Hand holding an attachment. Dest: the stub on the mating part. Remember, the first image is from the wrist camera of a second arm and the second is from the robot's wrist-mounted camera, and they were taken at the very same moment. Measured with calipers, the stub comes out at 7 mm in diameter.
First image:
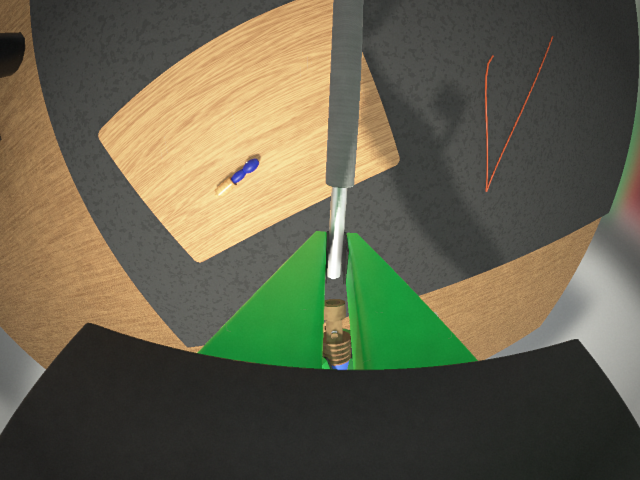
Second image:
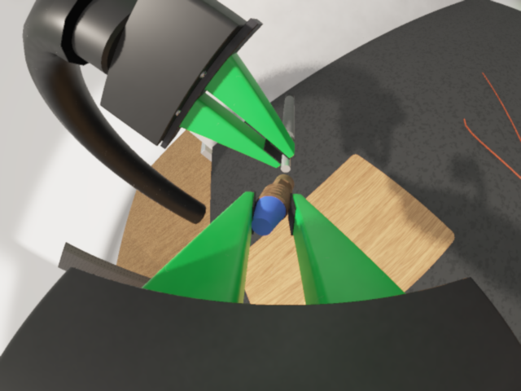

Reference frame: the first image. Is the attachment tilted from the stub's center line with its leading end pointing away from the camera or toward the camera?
away
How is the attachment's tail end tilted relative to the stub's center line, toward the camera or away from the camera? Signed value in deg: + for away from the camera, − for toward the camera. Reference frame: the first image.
-19.6
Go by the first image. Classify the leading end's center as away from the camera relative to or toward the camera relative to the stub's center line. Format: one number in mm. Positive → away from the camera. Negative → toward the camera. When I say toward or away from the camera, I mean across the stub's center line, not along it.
-1
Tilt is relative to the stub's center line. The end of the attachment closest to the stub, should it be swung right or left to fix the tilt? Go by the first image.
It should be swung right.
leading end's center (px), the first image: [333, 302]
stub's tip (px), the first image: [333, 274]
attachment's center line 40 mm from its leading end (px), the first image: [335, 365]
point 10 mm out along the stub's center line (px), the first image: [332, 290]
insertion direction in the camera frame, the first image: [0.04, -0.91, -0.42]
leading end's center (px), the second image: [284, 183]
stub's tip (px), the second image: [285, 168]
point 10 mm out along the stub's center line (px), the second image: [284, 177]
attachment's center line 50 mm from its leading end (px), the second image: [262, 225]
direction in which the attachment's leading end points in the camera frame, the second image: [0.31, -0.45, 0.83]
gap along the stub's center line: 17 mm
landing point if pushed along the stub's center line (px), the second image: [285, 167]
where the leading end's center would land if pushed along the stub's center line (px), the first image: [335, 275]
